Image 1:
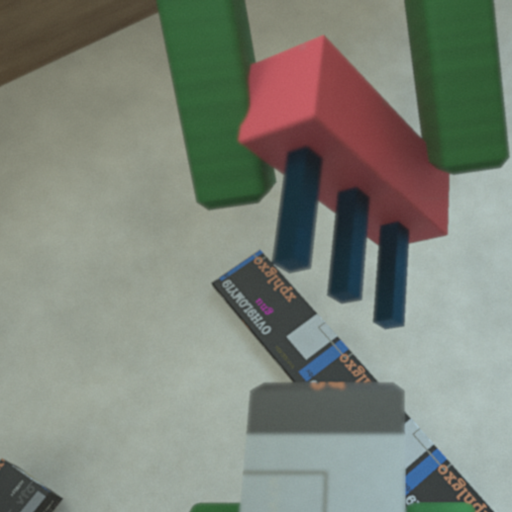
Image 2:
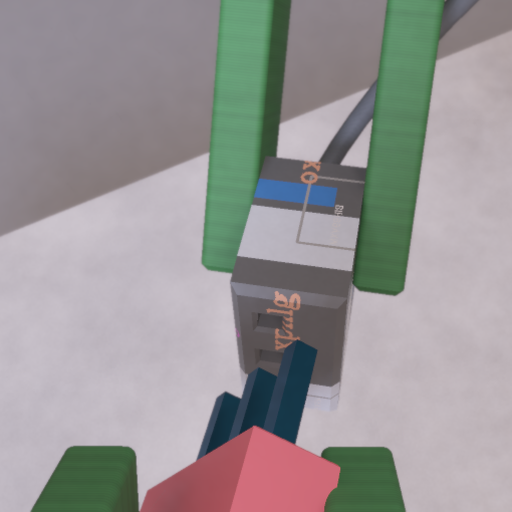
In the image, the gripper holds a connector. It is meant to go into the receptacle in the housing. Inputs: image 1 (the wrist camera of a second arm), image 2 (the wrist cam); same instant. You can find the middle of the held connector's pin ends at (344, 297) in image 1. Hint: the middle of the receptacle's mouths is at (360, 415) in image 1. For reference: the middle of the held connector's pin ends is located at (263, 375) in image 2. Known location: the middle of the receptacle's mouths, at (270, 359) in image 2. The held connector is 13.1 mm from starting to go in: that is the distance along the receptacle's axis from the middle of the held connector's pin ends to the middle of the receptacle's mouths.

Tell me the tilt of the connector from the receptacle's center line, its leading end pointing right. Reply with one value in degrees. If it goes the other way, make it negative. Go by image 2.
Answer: 3
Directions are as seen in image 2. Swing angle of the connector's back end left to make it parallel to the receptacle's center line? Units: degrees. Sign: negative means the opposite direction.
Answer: -3
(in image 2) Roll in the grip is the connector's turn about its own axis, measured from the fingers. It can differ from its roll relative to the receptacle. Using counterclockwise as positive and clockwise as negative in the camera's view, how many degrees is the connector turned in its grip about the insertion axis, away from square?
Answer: -31°
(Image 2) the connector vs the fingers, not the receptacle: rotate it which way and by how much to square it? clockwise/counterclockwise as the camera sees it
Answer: counterclockwise, 31°
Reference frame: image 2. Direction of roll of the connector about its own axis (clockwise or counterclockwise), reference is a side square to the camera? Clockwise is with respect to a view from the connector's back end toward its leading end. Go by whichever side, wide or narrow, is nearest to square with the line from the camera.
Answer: clockwise
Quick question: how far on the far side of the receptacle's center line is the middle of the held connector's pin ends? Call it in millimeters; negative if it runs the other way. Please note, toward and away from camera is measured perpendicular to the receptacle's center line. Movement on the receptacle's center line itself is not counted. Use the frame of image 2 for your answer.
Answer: -17
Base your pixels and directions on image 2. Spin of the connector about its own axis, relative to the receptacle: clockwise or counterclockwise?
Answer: clockwise
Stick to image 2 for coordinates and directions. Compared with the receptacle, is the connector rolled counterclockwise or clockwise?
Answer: clockwise
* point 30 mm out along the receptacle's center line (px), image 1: (364, 245)
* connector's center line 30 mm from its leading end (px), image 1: (360, 123)
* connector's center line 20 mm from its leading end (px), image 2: (227, 498)
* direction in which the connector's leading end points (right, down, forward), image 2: [0.22, -0.73, 0.64]
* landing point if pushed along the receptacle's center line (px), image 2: (278, 308)
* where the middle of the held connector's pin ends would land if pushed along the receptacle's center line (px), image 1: (341, 387)
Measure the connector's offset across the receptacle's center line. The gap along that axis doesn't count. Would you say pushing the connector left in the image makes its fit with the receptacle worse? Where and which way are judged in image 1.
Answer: Yes
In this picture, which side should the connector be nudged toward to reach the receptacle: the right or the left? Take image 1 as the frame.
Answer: It should be nudged toward the right.
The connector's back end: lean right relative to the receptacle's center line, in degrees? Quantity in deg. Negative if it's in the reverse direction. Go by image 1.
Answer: 3
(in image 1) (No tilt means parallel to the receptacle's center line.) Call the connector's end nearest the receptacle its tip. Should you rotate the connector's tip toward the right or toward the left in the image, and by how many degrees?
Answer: Toward the right, 3°
